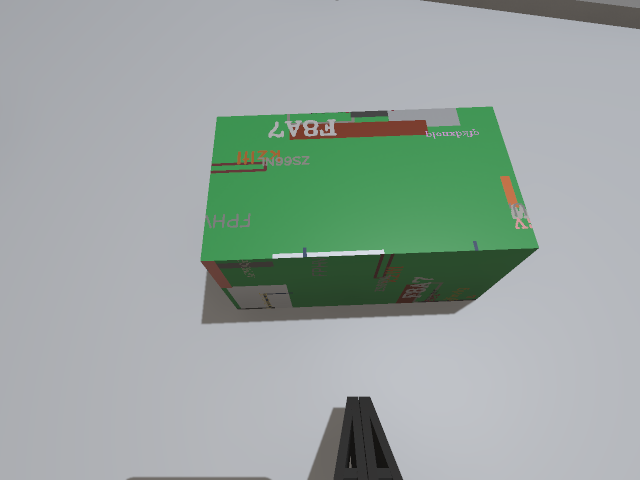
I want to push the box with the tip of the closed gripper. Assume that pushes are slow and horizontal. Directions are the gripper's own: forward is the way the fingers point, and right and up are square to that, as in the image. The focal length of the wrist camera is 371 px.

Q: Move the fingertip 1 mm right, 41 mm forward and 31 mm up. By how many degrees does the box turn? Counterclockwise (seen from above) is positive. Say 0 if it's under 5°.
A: 0

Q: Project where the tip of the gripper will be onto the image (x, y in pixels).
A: [354, 262]

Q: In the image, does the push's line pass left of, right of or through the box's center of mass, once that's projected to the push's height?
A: Through it
